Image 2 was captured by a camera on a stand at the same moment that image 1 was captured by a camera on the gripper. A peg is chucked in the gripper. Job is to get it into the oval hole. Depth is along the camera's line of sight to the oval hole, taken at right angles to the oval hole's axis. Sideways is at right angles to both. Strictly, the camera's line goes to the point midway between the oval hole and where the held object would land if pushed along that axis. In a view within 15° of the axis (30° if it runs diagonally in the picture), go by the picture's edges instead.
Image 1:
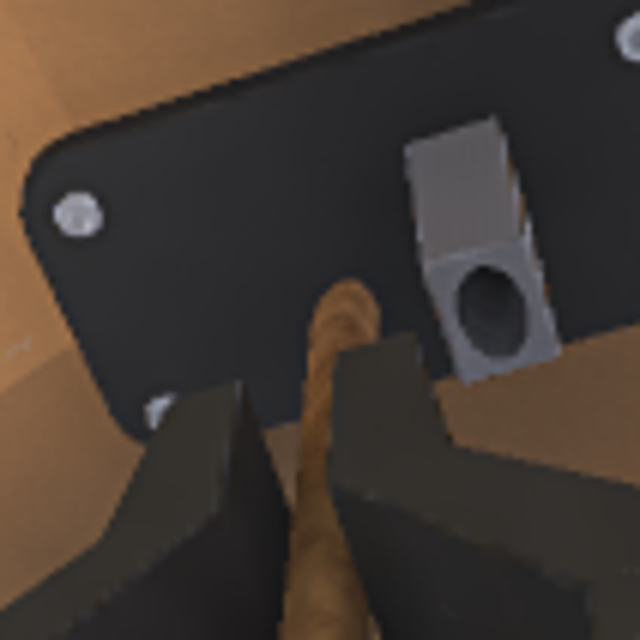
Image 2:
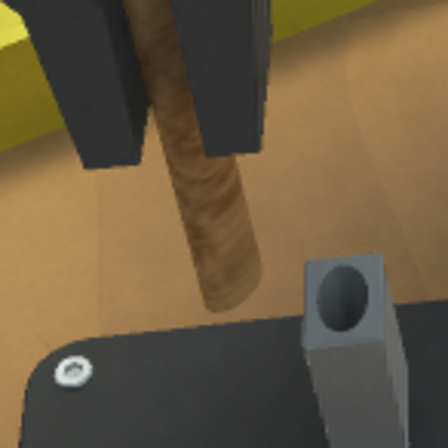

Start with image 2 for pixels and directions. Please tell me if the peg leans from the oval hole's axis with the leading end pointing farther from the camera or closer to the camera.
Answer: closer
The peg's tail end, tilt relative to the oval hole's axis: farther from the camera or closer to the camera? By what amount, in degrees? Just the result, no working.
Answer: 9° farther
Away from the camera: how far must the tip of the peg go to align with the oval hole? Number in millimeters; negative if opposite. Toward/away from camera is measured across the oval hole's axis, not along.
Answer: -5
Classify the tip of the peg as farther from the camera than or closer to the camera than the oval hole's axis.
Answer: farther
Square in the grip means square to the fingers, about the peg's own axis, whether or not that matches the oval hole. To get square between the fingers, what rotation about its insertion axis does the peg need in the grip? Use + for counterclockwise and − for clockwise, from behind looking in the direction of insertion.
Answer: 26°
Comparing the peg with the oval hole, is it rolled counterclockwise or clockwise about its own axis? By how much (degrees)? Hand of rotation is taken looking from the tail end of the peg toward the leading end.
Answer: 26° clockwise
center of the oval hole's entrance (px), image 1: [492, 313]
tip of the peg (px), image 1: [344, 330]
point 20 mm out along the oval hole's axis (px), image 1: [522, 467]
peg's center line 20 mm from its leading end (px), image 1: [337, 450]
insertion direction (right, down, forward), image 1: [0.01, -0.58, 0.81]
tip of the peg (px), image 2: [233, 284]
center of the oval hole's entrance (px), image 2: [342, 298]
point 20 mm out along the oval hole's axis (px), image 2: [312, 173]
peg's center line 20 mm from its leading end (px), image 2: [195, 137]
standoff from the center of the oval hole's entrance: 1 mm
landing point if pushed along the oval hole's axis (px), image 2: [234, 289]
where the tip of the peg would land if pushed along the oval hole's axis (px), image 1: [344, 325]
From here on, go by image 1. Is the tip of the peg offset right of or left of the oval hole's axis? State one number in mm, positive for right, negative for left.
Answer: -11
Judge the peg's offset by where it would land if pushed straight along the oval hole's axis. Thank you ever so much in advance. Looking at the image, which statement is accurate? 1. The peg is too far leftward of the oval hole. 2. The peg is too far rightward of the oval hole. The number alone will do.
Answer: 1
